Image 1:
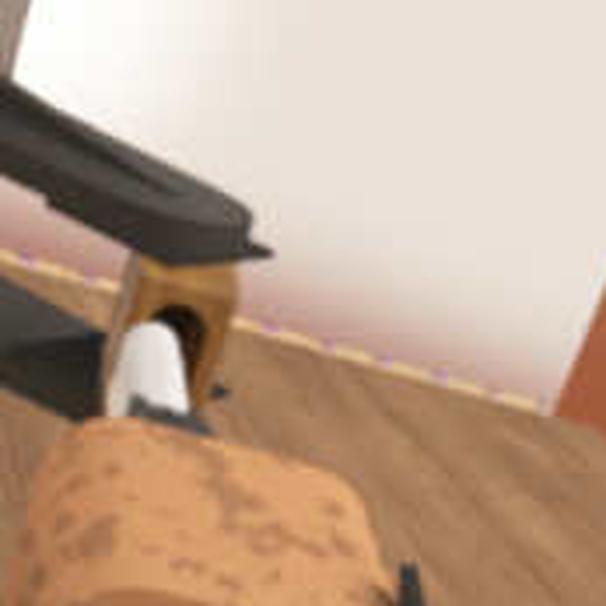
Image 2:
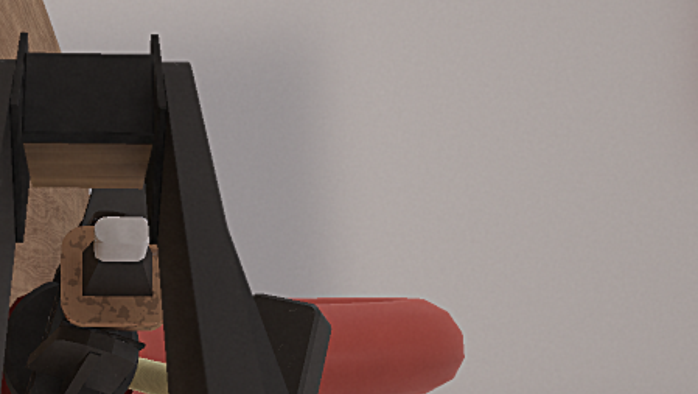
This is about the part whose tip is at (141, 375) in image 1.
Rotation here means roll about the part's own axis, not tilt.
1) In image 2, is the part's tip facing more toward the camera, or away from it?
toward

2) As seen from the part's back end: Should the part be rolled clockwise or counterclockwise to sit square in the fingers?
counterclockwise

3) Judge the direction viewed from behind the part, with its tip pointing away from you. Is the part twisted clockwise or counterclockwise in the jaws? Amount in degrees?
clockwise, 16.2°

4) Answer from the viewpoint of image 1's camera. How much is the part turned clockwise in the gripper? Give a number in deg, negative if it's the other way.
+16.2

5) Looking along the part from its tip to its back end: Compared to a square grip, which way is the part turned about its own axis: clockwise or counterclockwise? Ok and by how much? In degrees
counterclockwise, 16.2°
